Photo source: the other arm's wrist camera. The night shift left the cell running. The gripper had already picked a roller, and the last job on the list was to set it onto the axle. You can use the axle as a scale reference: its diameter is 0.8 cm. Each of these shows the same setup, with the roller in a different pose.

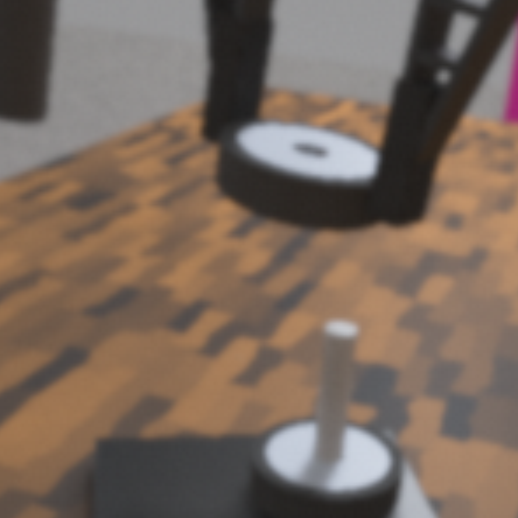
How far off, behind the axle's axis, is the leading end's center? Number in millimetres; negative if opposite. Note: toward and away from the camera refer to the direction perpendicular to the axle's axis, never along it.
-2.1
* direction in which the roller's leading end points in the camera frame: [-0.19, 0.84, 0.51]
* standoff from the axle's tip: 32.6 mm

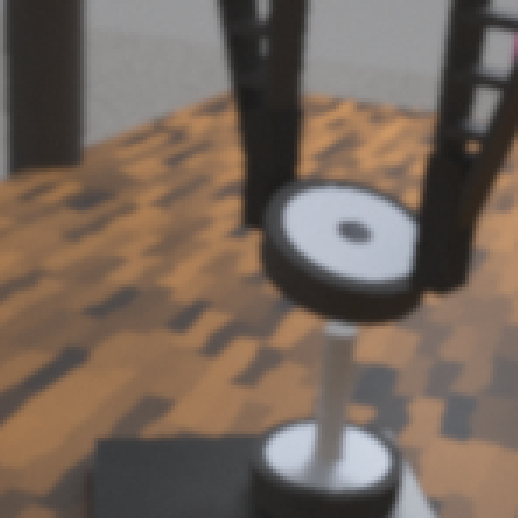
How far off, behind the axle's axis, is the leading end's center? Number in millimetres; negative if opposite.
-3.9
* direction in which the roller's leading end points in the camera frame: [-0.24, 0.67, 0.70]
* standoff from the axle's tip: 17.0 mm
